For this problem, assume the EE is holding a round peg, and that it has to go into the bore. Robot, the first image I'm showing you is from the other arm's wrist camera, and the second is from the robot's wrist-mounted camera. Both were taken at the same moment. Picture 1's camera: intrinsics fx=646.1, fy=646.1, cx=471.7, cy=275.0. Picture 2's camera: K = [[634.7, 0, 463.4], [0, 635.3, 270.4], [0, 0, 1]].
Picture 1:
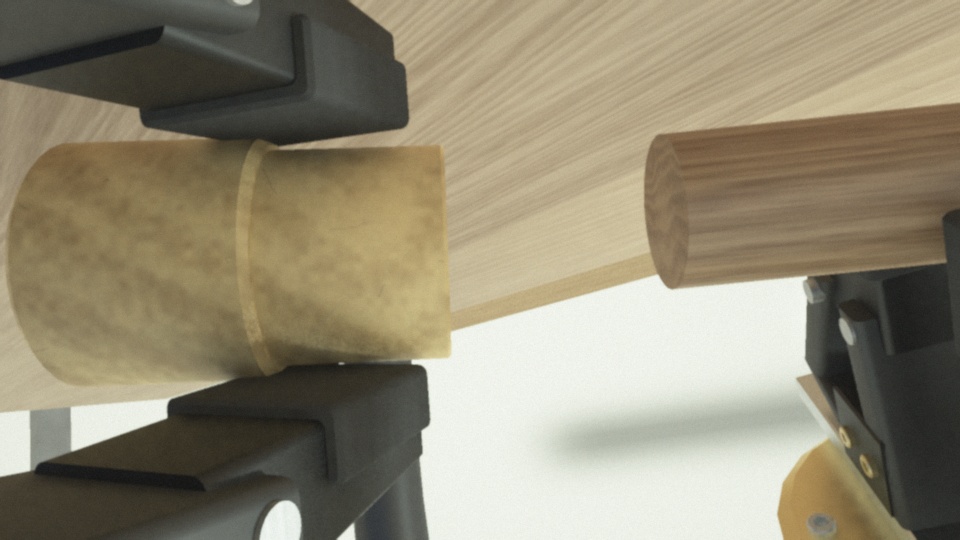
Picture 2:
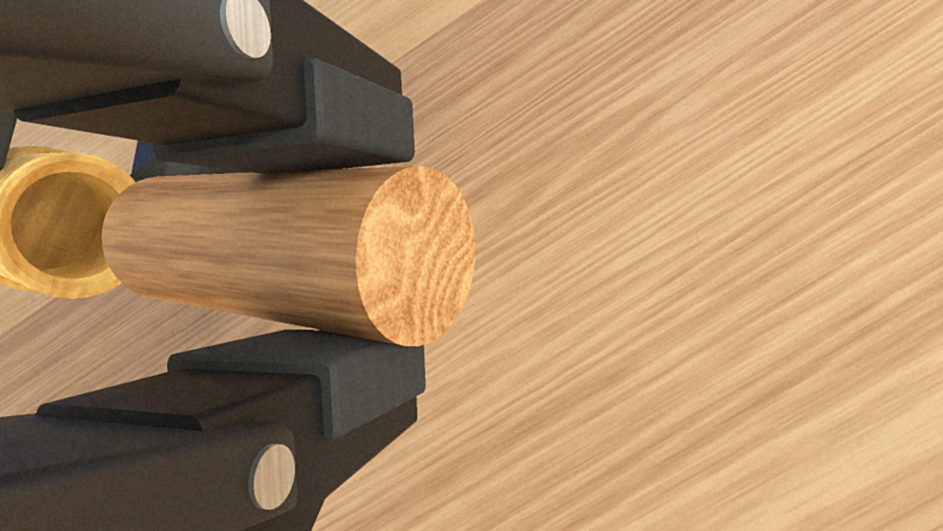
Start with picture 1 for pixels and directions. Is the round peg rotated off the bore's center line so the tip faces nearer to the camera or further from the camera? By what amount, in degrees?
4° further
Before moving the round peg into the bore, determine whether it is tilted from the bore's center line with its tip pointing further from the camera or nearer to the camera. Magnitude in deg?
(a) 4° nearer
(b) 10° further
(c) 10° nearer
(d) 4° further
d
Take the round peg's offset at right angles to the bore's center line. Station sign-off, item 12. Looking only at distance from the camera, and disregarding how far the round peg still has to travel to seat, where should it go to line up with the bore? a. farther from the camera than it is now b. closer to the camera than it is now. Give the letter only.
a
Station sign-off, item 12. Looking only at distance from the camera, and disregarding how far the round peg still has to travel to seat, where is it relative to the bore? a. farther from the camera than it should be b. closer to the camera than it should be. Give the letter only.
b
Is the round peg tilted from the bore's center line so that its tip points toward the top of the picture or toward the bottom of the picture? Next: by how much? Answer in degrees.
4° down
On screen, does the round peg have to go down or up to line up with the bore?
Down
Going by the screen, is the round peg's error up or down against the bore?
The error is up on the screen.
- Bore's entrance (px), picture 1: (447, 252)
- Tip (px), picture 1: (663, 212)
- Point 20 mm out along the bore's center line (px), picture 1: (610, 246)
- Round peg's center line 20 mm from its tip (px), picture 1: (830, 195)
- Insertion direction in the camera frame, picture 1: [-1.00, 0.04, -0.04]
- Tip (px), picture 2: (166, 238)
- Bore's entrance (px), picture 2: (78, 226)
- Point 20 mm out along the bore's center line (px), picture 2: (122, 234)
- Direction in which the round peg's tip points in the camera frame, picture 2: [-0.80, -0.07, 0.60]
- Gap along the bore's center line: 26.4 mm
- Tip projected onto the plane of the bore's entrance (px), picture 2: (103, 227)
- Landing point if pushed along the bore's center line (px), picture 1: (446, 220)
